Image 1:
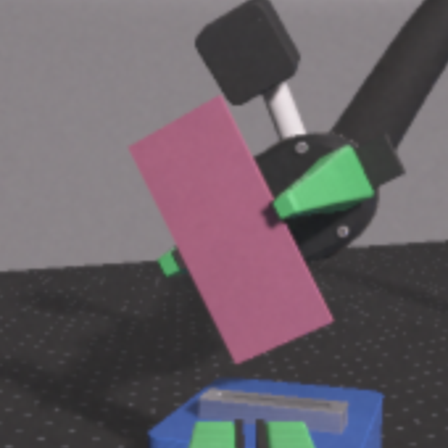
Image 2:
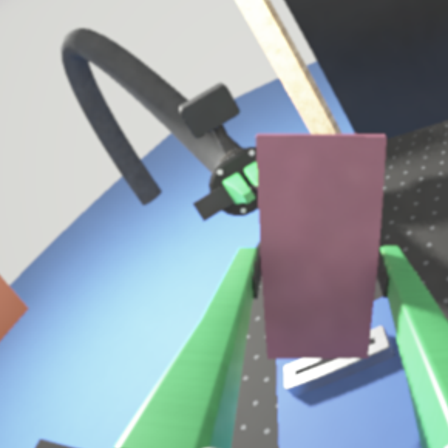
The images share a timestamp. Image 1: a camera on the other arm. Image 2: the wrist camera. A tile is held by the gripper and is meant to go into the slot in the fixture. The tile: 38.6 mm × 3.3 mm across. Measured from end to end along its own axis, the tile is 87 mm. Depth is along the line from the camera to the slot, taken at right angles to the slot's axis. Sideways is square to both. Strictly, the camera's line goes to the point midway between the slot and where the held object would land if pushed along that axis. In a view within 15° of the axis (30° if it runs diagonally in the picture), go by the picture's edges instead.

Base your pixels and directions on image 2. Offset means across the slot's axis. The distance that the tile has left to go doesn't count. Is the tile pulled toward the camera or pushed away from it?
pulled
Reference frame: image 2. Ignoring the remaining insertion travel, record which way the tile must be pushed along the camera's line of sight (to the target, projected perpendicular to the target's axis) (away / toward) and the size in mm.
Away, 12 mm
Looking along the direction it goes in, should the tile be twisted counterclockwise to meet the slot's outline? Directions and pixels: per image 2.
Yes.
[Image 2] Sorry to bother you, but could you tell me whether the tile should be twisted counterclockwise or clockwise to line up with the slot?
Counterclockwise
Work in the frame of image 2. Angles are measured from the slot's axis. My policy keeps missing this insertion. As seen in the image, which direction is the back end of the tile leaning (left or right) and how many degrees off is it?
Right, 28 degrees
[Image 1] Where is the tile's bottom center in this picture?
(283,342)
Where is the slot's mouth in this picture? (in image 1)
(273,399)
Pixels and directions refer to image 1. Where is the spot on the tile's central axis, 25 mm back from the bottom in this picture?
(252,279)
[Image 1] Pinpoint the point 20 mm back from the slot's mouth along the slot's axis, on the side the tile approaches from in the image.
(275,341)
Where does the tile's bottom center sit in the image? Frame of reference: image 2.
(317,356)
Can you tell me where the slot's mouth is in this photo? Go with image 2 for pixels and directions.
(333,357)
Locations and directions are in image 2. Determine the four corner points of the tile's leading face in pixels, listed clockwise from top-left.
(267,353), (367,352), (368,358), (267,359)
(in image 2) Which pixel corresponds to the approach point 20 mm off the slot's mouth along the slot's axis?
(312,329)
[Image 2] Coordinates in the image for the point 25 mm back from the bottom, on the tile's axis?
(318,306)
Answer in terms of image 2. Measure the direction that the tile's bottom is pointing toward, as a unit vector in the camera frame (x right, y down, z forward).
[0.00, 0.95, 0.31]
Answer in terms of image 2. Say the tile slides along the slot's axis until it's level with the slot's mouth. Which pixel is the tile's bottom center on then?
(337,380)
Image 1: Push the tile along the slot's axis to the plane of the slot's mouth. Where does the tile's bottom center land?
(282,391)
